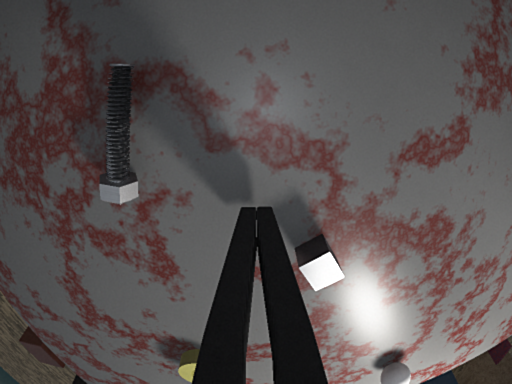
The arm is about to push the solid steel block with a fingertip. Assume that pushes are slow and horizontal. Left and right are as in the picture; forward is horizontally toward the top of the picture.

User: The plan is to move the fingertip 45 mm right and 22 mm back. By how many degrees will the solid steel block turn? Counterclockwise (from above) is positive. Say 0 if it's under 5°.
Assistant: -32
